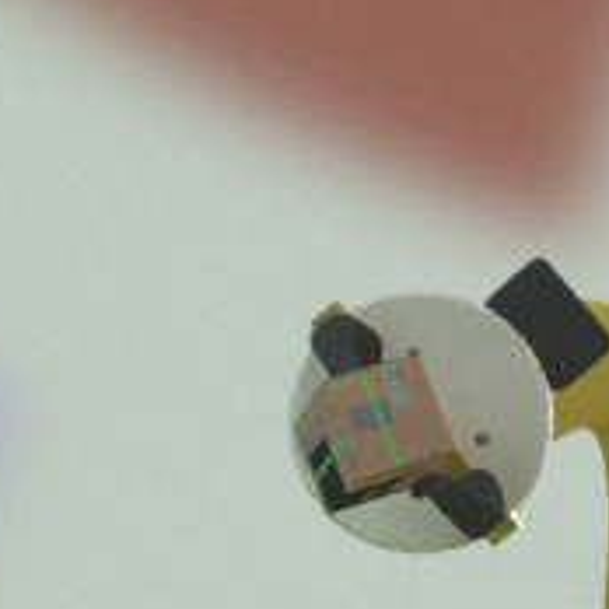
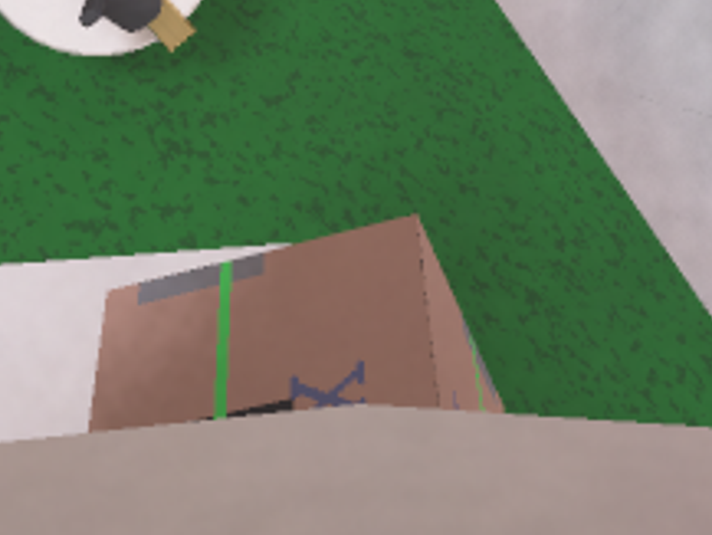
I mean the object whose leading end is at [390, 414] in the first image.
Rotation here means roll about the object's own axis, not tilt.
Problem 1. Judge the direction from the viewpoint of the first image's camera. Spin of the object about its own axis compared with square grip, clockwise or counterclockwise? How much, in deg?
clockwise, 19°

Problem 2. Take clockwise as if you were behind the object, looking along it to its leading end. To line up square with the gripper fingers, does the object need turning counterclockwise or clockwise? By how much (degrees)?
clockwise, 19°

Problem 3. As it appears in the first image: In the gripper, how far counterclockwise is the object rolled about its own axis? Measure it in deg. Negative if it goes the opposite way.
-19
